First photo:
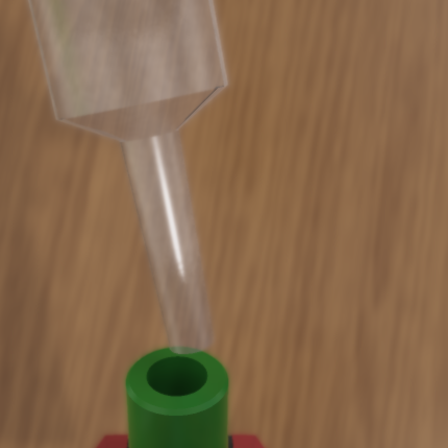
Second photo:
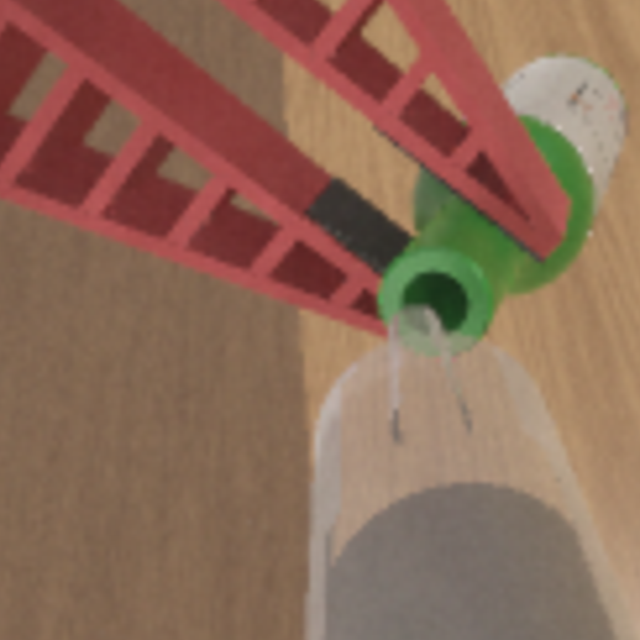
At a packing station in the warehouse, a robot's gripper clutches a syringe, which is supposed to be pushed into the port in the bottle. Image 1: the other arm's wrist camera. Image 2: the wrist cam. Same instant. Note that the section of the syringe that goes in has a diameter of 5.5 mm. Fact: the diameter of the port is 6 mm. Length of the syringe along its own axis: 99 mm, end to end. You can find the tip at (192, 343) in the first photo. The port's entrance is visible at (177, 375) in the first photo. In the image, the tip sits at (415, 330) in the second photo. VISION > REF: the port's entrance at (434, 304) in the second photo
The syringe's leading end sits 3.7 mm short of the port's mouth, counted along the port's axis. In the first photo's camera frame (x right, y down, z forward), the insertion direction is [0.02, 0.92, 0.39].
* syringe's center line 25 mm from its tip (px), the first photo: (138, 83)
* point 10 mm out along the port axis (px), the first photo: (175, 287)
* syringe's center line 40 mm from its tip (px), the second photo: (456, 566)
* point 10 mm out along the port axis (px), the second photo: (408, 342)
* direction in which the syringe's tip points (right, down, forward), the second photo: [-0.17, -0.31, 0.93]
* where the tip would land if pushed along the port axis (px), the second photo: (424, 316)
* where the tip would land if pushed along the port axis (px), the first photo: (192, 374)

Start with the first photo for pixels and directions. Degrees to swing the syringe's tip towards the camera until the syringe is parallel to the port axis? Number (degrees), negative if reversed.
-12.5

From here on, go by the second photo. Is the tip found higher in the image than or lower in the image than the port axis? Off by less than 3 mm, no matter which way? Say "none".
none

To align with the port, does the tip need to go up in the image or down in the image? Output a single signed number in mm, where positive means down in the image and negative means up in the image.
-1
